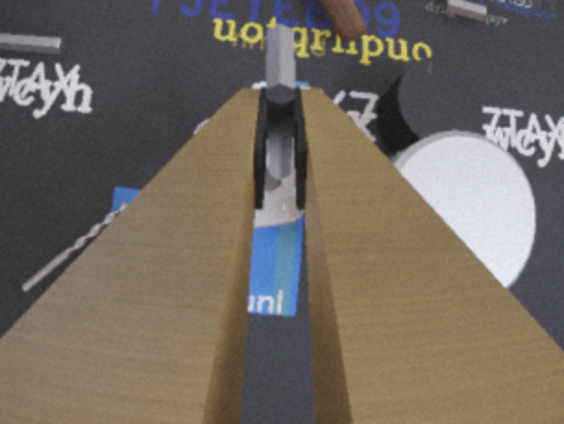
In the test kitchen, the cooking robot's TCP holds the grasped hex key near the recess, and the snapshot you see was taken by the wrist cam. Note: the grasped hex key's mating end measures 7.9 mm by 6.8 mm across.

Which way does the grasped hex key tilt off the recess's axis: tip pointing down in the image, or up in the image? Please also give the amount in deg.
Down, 21 degrees
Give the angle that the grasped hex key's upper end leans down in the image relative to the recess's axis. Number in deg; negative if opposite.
-21
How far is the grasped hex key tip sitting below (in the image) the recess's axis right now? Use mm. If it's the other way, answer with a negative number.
-1.8
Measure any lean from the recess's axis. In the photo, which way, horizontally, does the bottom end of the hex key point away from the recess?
Right
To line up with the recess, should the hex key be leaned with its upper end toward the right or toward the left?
Its upper end should be leaned toward the right.
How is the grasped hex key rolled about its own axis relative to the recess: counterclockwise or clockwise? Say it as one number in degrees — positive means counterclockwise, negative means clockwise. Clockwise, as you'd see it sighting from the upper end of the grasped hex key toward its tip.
-10
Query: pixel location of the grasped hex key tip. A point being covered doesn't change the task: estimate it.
(280, 169)
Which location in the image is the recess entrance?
(270, 179)
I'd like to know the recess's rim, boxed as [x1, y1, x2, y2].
[259, 167, 281, 190]
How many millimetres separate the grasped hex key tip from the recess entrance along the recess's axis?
Can't tell exactly when looking along the axis: probably 3 to 20 mm. A look from the side would settle it.
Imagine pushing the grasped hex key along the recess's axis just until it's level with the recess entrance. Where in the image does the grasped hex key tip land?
(277, 174)
